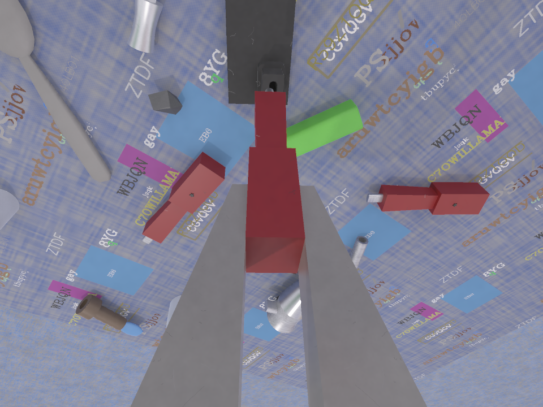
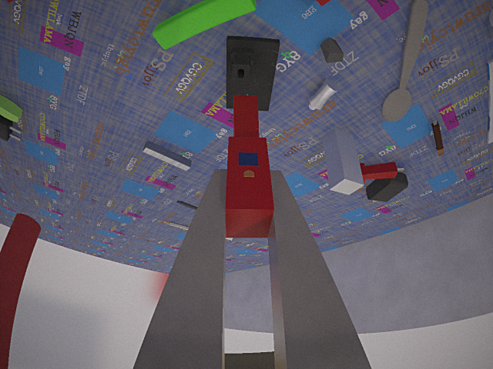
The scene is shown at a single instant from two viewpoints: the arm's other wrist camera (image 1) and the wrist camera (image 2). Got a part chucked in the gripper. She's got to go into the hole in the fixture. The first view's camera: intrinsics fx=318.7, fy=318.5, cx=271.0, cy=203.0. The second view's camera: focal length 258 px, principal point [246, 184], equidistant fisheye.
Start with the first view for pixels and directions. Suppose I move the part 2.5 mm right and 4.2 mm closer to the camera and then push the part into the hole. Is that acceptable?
Not yet. That move goes the wrong way. Tilt the part's tail end 5 deg right and 11 deg closer to the camera, pivoting on its tip. Shift the part 2.5 mm right and 4.2 mm farther from the camera. Then push it straight in.
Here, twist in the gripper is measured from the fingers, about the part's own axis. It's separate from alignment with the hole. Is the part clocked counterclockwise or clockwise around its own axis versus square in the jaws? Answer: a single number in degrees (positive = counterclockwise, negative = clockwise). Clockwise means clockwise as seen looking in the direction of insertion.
0
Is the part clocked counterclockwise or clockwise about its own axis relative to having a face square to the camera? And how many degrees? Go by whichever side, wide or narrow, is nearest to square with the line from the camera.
4 deg clockwise
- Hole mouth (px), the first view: [273, 88]
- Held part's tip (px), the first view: [269, 94]
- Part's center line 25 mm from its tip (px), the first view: [270, 126]
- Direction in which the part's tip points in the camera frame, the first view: [-0.02, -0.75, 0.66]
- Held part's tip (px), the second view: [244, 97]
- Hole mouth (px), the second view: [240, 73]
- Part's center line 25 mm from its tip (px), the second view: [245, 121]
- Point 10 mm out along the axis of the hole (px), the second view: [239, 83]
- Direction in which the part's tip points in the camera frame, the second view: [-0.02, -0.75, 0.66]
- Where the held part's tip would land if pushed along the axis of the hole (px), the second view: [246, 78]
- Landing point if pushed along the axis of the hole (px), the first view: [266, 82]
